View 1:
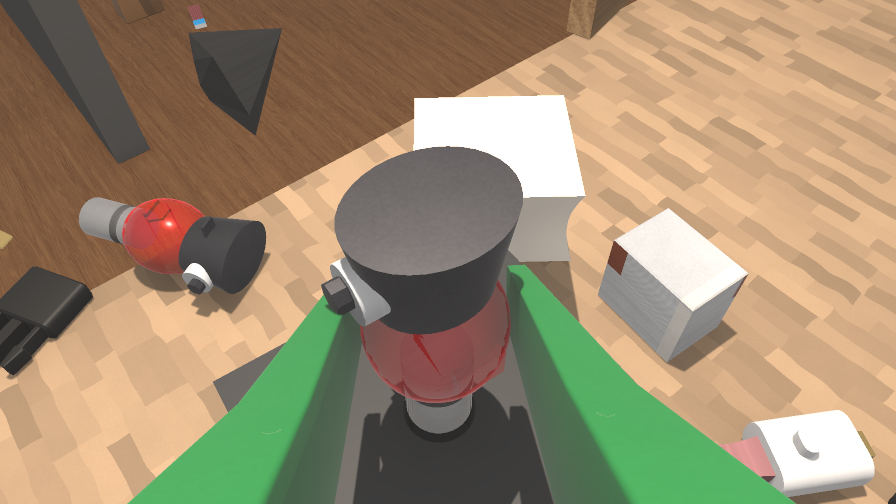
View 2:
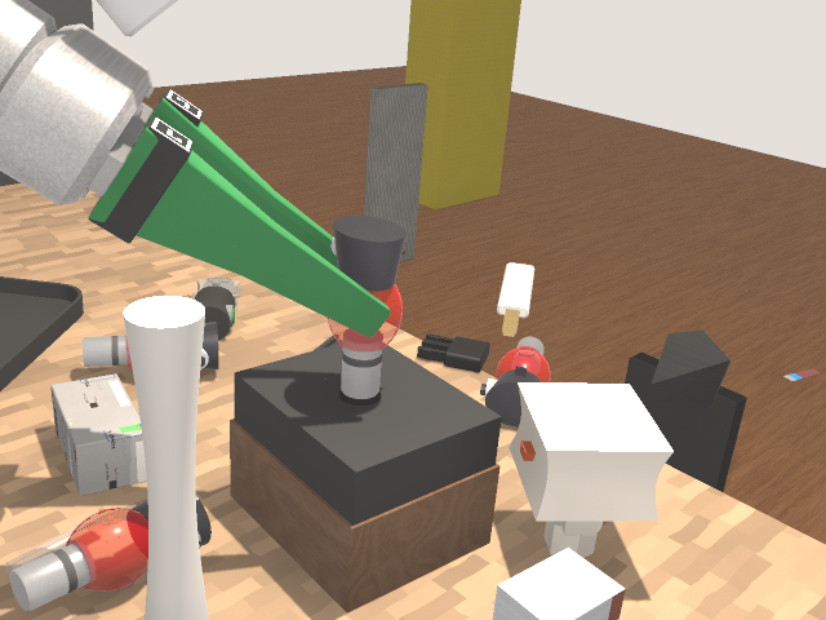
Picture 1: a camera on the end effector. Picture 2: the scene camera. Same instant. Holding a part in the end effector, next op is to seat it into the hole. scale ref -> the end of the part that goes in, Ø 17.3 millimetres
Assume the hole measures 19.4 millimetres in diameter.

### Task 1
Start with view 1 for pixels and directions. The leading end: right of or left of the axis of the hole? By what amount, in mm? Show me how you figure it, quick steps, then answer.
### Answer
Leading end at [439, 403], hole at [439, 407]
Gap along the axis ≈ 2.5 mm
Pushed straight in, it lands at [439, 407]
Its miss has a component of 0.0 px left
Scale that way ≈ 3.74 px/mm
Offset = 0.0 / 3.74 = 0.0 mm
Answer: 0.0 mm
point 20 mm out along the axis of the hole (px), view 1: [437, 371]
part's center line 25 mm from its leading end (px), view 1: [437, 355]
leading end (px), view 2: [360, 390]
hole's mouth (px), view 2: [359, 394]
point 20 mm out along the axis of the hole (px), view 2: [362, 355]
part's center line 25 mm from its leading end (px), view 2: [363, 339]
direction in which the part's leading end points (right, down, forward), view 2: [-0.07, 0.91, 0.41]
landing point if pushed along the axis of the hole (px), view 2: [359, 394]
